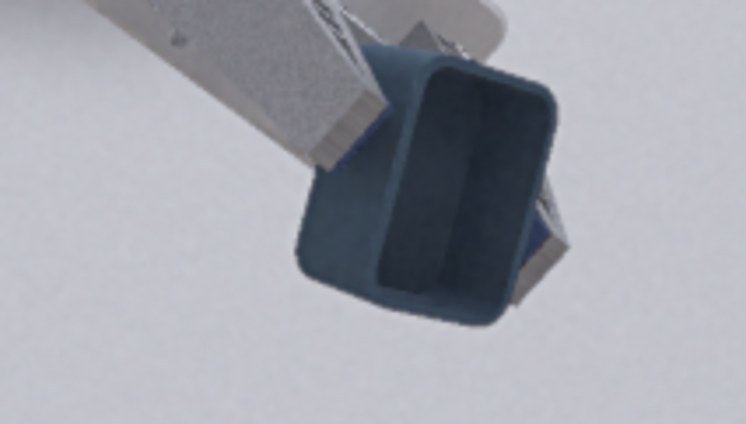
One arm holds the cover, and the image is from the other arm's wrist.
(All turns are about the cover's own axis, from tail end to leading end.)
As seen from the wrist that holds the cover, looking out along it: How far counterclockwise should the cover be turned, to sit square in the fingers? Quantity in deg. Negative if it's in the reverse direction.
19
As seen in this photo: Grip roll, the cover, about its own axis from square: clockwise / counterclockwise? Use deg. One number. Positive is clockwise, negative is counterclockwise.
-19
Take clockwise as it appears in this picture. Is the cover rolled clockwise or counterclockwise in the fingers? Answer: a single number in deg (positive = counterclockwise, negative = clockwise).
19
